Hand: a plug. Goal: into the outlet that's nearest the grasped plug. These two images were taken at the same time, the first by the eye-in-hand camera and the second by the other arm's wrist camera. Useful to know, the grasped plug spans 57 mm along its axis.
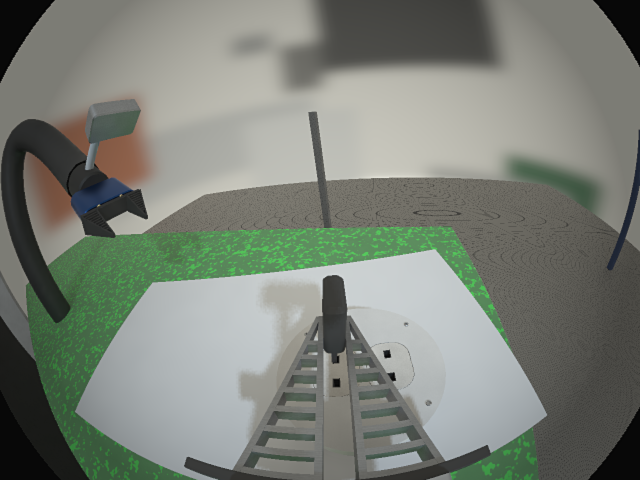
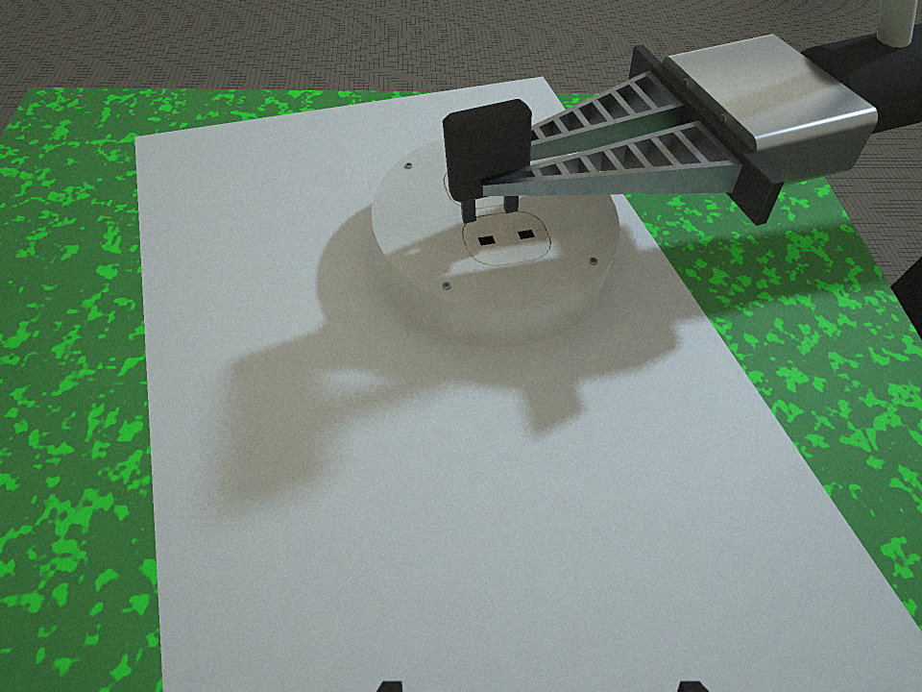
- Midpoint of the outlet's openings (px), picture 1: (336, 370)
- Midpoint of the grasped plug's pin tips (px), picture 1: (333, 348)
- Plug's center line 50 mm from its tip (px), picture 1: (333, 298)
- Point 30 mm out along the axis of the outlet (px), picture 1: (332, 351)
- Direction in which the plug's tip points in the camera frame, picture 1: [0.02, 0.92, 0.39]
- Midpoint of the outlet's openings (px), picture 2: (506, 237)
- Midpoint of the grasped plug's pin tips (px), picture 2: (490, 215)
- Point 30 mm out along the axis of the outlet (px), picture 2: (513, 194)
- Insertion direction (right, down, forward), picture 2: [-0.05, 0.55, 0.83]
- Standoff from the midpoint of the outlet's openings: 18.0 mm
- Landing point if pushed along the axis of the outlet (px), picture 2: (487, 240)
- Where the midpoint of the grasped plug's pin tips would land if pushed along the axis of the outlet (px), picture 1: (335, 359)
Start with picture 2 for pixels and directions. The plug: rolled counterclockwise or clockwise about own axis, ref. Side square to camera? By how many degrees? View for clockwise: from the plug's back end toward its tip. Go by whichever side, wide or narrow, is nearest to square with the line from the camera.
Counterclockwise, 16°
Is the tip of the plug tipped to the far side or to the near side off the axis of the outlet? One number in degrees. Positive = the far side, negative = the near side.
-3
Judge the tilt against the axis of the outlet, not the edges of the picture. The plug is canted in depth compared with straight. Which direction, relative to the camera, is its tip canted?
Toward the camera
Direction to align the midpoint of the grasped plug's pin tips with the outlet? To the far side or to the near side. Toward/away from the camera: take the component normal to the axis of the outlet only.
Far side
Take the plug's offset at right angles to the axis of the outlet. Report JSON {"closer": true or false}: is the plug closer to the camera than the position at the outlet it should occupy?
{"closer": true}
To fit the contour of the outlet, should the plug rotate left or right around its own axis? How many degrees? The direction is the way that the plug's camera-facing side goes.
Left, 1°
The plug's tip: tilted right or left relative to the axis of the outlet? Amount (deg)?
Right, 7°
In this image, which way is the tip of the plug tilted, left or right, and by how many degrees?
Right, 7 degrees
